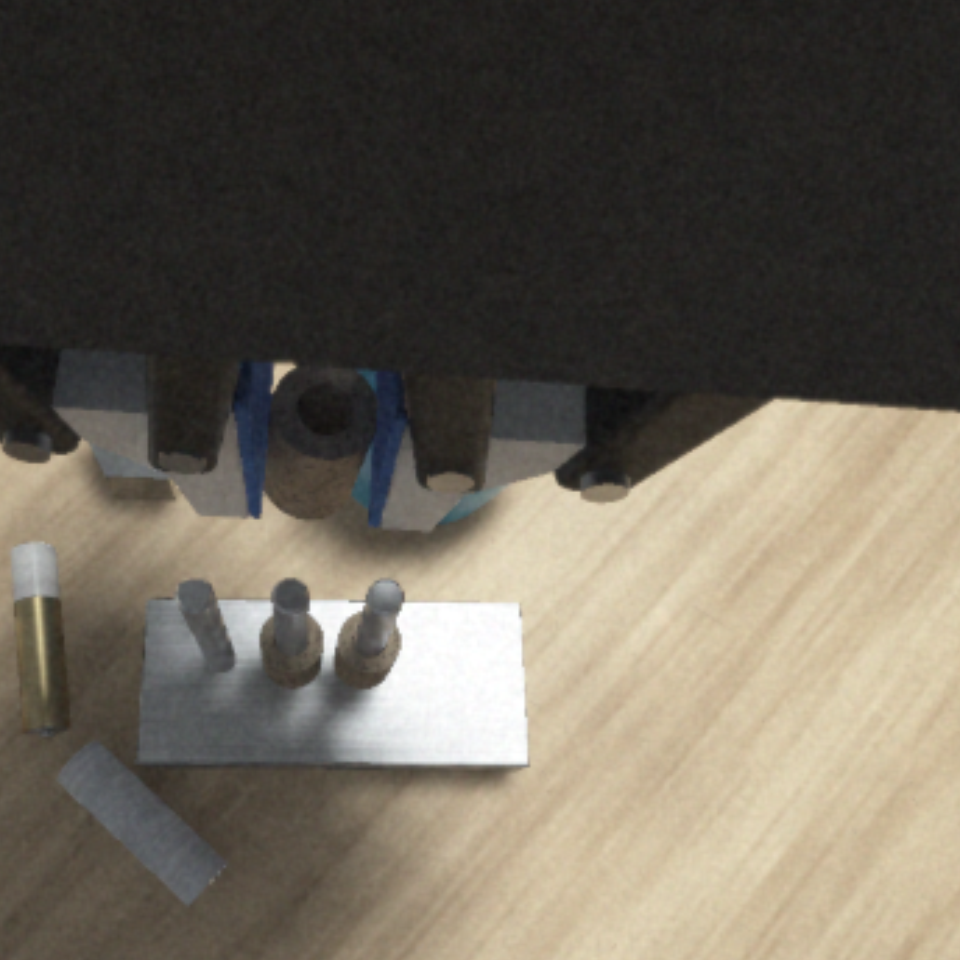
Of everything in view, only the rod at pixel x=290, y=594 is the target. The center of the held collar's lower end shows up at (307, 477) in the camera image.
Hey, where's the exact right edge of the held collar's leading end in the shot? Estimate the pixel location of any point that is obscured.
(352, 479)

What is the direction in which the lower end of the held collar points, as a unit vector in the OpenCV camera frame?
[-0.13, 0.25, 0.96]

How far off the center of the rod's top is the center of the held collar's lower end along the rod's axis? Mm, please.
21.2 mm

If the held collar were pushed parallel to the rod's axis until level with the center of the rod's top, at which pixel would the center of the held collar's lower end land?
(306, 531)

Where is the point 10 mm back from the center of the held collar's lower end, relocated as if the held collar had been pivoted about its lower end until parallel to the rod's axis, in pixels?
(308, 445)

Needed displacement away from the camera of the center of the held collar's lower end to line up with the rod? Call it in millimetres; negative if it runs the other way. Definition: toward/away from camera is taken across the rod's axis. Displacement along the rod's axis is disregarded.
-11.1

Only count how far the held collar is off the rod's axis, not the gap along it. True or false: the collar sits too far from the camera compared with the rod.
True

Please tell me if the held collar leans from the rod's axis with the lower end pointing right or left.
Left

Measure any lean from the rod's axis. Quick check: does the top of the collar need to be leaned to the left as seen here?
Yes.
